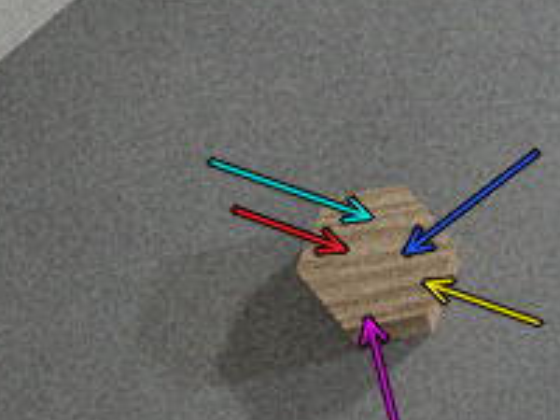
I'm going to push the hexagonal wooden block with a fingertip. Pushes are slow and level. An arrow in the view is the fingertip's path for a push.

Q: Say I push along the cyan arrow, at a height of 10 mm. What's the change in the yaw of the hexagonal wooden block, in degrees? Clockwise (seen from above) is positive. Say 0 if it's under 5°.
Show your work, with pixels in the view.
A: The push goes from [211, 162] to [368, 217].
In the view, it goes mostly right.
The center of mass is at [380, 266].
The push's line passes above the center of mass.
Pushing right, above the center of mass, turns it clockwise.
Answer: 25
